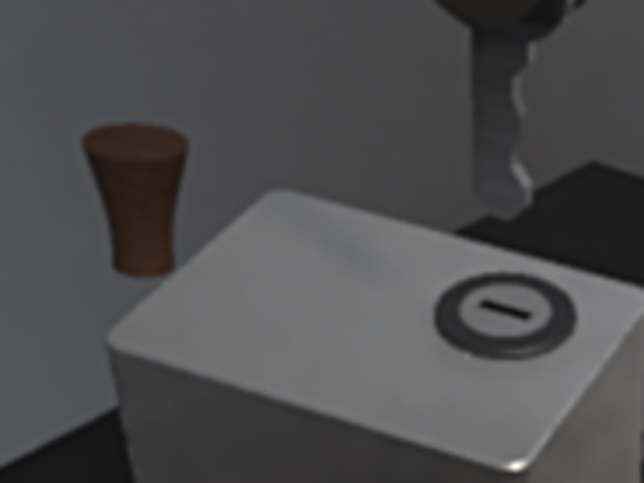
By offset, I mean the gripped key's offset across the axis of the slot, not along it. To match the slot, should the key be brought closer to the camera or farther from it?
Farther
